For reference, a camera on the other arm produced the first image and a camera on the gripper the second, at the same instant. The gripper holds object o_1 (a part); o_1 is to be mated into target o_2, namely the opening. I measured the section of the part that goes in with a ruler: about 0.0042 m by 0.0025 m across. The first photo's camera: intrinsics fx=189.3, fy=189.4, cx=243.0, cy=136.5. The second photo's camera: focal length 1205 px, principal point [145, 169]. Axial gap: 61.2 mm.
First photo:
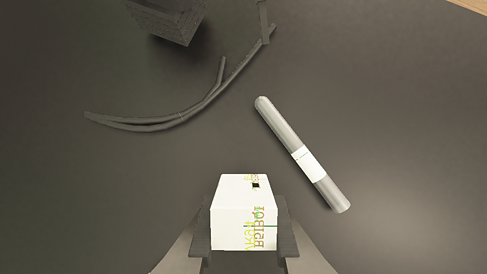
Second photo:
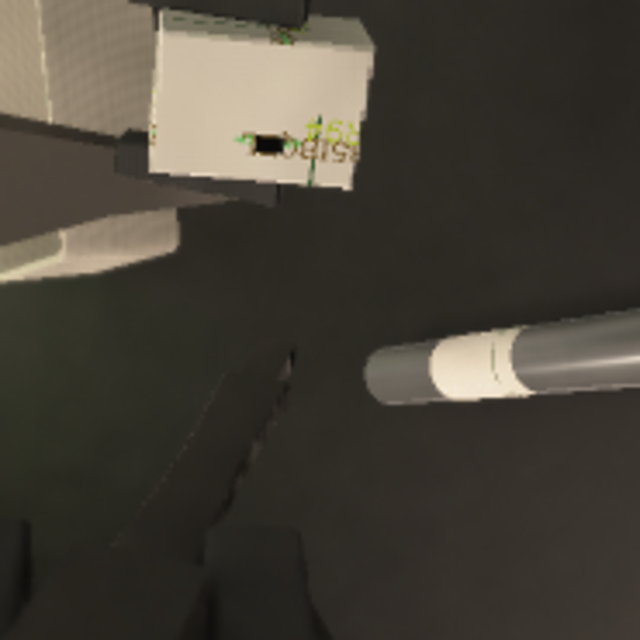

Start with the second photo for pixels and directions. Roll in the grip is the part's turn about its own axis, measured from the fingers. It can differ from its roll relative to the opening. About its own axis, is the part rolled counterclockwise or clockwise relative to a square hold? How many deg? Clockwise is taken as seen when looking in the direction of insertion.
Hard to tell from this view: probably between 25.0 degrees clockwise and 7.0 degrees counterclockwise. A closer look or another angle would help.
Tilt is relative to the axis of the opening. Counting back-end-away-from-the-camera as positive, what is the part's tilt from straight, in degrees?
-15.2 degrees
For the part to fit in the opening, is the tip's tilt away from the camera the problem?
Yes
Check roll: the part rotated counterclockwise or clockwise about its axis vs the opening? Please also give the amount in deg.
Can't tell exactly from this view: probably between 8.0 degrees clockwise and 24.0 degrees counterclockwise. I'd look again from closer, or from another side.
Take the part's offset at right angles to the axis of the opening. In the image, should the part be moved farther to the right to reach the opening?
Yes
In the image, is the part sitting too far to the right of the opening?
No
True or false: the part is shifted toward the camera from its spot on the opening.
False
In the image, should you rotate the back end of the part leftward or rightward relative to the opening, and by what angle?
Rightward, 13.1°
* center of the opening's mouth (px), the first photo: [255, 185]
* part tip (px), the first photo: [265, 44]
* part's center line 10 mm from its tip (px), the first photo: [262, 14]
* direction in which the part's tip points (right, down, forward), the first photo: [0.17, 0.88, 0.44]
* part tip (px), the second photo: [278, 349]
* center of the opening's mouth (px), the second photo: [270, 145]
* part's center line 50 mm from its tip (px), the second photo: [167, 543]
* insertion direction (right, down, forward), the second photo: [0.01, -0.38, 0.92]
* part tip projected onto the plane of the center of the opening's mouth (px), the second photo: [243, 160]
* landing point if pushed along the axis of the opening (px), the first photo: [263, 188]
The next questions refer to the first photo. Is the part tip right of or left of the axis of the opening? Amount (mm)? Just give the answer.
right, 3.4 mm
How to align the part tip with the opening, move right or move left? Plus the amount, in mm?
left, 3.4 mm
